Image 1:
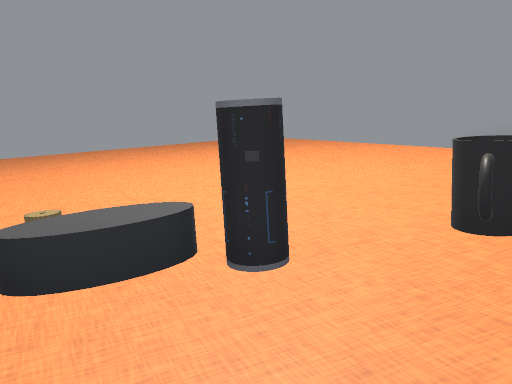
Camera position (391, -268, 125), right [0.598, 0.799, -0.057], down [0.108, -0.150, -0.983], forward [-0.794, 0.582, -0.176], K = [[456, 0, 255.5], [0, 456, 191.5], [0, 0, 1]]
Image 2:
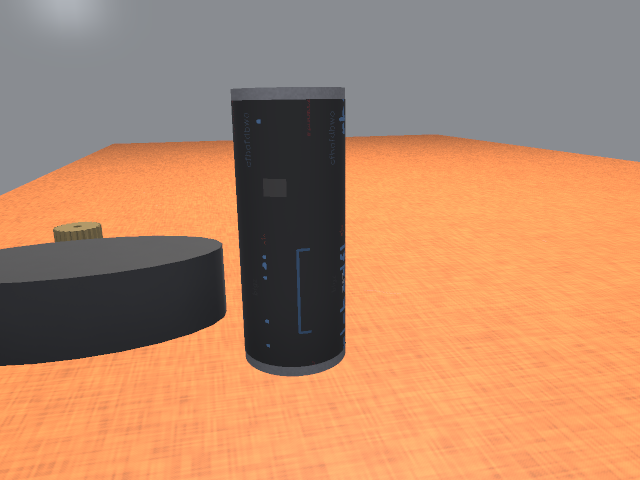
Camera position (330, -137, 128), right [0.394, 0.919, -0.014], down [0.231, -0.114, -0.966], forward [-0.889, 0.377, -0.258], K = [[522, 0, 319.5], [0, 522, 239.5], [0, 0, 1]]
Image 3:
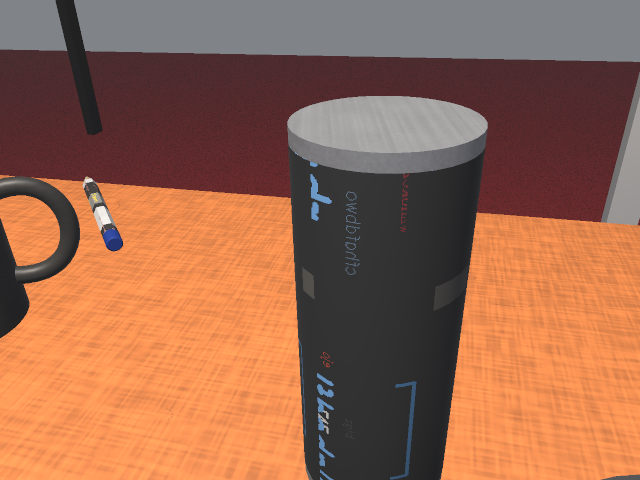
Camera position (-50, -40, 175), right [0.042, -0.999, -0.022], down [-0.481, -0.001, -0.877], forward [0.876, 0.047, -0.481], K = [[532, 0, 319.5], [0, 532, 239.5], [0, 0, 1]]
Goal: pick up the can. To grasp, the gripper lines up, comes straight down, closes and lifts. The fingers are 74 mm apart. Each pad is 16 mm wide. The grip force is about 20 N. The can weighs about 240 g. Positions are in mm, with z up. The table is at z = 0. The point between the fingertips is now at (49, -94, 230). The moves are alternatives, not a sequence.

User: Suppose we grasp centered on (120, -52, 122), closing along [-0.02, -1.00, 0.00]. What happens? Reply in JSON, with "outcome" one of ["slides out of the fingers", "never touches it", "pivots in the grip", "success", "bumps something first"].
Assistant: {"outcome": "slides out of the fingers"}

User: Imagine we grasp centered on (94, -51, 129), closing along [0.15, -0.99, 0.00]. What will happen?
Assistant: It's held firmly, and lifts cleanly.

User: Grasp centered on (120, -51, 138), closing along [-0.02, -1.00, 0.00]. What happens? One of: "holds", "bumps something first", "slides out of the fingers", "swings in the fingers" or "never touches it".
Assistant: never touches it

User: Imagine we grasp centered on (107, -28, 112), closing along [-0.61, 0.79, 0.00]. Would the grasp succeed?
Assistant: No.

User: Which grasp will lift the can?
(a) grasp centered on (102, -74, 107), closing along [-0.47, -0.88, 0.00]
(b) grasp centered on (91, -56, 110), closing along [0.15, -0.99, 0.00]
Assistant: (b)

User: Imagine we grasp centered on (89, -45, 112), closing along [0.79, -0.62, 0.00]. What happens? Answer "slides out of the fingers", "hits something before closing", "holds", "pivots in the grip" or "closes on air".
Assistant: holds

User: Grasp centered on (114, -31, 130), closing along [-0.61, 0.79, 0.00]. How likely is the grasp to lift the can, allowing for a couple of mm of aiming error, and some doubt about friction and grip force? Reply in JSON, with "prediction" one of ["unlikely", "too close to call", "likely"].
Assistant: {"prediction": "unlikely"}

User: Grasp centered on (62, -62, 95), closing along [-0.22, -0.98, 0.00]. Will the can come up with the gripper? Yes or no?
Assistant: No

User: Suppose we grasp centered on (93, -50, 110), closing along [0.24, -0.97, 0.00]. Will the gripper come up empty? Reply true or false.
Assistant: false

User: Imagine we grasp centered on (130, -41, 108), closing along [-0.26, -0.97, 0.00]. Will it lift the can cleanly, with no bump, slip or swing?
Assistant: No

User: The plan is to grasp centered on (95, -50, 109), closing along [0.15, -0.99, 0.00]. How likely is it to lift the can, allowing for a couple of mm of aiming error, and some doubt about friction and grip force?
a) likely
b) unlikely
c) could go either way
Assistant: a
